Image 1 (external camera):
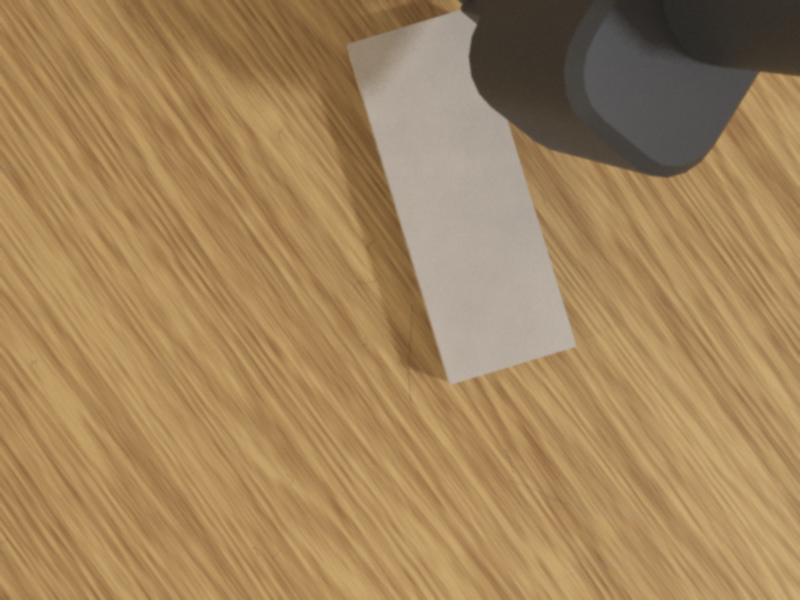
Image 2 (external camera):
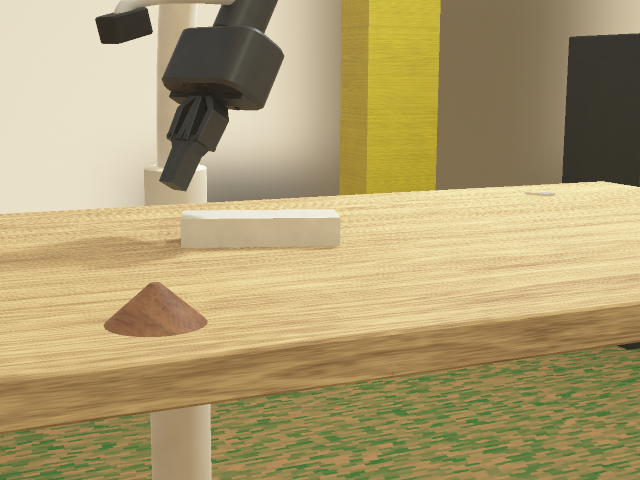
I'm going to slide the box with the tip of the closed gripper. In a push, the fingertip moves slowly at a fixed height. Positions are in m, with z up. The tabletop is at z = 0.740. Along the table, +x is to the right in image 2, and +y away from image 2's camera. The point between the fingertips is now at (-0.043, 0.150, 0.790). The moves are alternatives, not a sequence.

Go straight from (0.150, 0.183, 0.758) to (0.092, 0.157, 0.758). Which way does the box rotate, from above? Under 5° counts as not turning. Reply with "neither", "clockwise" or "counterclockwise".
neither

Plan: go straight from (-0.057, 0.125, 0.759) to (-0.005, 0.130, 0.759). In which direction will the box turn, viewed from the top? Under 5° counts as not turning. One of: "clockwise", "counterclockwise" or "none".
none

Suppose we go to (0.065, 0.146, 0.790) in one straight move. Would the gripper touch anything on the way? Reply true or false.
false

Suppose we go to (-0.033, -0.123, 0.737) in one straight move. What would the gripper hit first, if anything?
The table
